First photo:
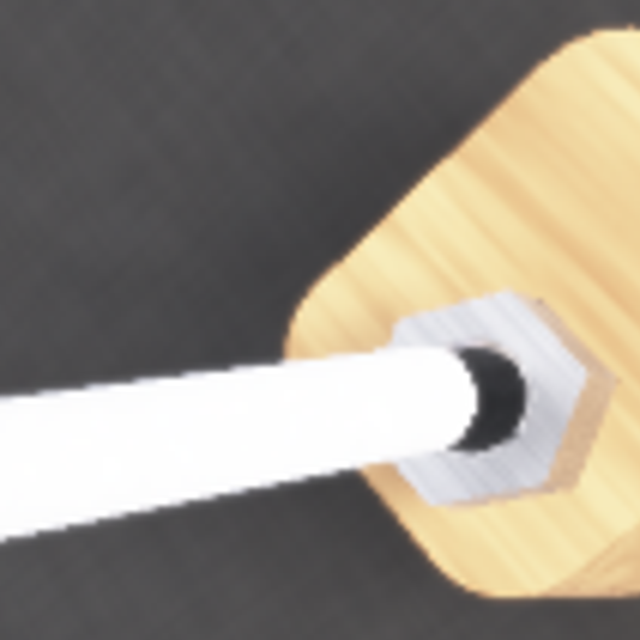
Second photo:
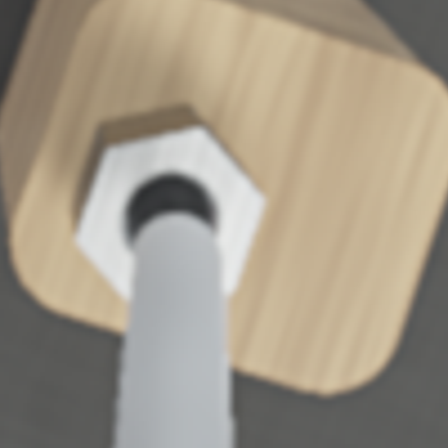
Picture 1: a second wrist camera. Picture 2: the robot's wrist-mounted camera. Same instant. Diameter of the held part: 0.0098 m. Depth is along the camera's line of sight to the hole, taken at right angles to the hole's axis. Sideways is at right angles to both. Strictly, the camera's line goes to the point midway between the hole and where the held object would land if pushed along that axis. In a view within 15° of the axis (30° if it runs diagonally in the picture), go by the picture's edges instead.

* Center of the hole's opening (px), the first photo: (468, 399)
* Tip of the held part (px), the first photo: (422, 399)
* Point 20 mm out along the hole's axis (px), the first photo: (380, 382)
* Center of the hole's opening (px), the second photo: (170, 220)
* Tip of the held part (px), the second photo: (178, 261)
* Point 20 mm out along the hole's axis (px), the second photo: (203, 306)
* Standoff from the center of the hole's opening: 9.9 mm
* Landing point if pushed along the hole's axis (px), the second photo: (163, 221)
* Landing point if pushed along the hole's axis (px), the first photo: (464, 407)
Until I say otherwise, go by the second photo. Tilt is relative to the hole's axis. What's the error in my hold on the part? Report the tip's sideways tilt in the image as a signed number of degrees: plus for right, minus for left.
10°
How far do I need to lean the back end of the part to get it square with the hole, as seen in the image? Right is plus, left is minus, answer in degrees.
10°
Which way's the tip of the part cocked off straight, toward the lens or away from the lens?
Away
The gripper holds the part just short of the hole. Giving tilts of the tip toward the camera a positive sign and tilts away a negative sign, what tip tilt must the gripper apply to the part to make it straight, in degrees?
+4°
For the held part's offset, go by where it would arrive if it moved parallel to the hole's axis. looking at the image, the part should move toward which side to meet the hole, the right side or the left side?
the right side
